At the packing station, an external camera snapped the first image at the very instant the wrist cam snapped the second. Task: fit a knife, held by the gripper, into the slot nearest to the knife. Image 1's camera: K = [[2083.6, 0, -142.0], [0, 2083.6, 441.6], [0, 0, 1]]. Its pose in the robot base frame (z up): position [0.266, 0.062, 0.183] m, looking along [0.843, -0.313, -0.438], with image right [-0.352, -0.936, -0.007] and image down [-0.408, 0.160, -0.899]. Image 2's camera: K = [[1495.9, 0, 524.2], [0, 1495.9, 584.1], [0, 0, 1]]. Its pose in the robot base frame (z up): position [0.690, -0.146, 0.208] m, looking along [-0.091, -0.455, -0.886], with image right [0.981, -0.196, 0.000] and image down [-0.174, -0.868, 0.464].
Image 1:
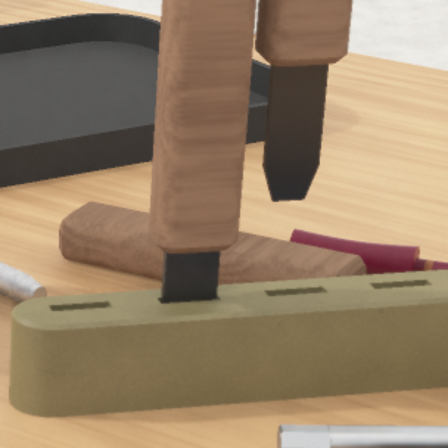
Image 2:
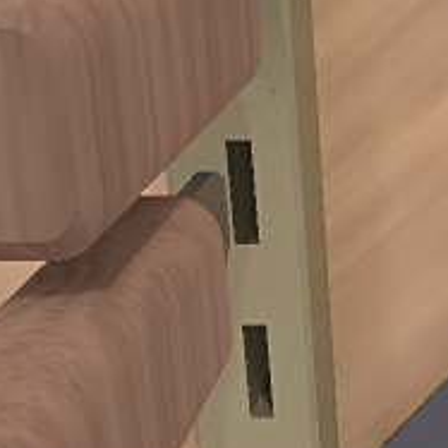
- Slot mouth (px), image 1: (295, 291)
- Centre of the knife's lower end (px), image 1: (287, 200)
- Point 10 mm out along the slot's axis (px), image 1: (299, 250)
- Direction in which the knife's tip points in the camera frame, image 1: [0.01, 0.90, 0.44]
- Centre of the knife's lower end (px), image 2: (223, 208)
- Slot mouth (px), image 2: (242, 193)
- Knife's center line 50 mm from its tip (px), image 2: (125, 342)
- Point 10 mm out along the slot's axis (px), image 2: (229, 211)
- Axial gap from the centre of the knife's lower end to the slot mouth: 21 mm
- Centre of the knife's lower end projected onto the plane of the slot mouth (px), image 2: (252, 169)
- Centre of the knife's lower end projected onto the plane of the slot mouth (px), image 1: (279, 289)
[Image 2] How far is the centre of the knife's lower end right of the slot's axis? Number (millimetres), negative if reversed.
2
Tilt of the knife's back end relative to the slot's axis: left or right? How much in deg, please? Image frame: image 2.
0.0°
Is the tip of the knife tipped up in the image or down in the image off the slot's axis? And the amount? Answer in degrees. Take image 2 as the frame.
0.0°
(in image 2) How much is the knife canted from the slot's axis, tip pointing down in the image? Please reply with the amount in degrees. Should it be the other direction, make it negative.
0.0
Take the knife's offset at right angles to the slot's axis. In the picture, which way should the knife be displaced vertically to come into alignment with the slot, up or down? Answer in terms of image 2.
Down
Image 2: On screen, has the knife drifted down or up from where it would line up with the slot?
Up
